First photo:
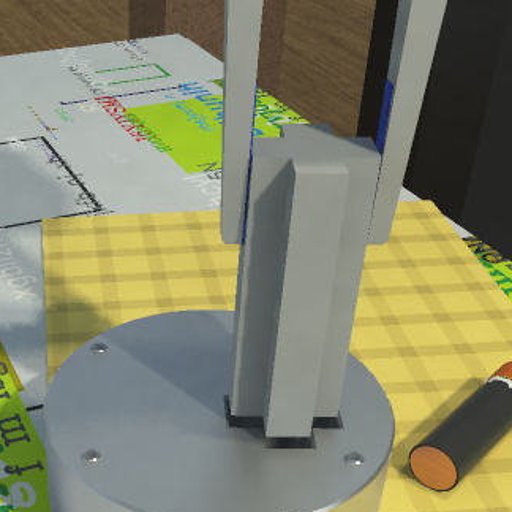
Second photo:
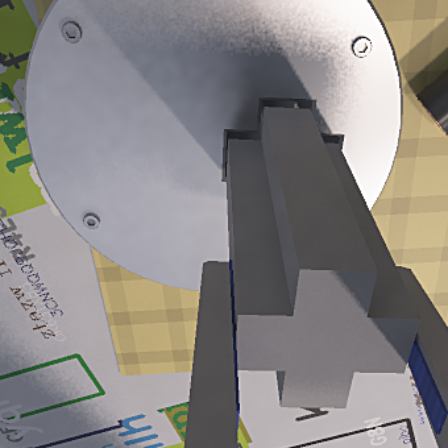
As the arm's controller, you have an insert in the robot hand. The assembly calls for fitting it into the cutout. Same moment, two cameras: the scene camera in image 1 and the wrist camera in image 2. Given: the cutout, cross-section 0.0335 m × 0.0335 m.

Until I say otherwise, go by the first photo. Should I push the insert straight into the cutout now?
Yes. It's lined up and straight, so push it straight in.

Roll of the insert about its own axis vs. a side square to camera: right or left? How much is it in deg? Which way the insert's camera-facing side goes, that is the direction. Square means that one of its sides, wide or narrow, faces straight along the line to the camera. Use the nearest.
11 deg right

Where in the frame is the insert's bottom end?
x=281, y=403

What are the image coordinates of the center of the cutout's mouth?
x=282, y=411

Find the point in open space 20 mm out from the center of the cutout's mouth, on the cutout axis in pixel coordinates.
x=288, y=358

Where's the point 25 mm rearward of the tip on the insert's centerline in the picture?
x=290, y=335

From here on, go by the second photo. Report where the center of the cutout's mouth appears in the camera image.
x=281, y=158

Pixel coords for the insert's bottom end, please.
x=281, y=162

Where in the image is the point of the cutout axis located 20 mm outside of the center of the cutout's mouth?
x=288, y=187

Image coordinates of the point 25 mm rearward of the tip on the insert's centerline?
x=290, y=200

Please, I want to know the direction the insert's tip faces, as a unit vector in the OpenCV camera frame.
[-0.03, -0.59, 0.81]

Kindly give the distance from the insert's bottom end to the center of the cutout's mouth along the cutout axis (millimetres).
3.2

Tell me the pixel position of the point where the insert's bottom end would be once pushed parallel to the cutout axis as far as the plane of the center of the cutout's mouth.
x=280, y=158

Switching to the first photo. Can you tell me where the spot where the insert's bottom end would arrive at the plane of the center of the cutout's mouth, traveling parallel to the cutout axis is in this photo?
x=280, y=411

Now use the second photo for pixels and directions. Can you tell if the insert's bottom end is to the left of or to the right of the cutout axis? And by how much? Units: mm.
0.4 mm left
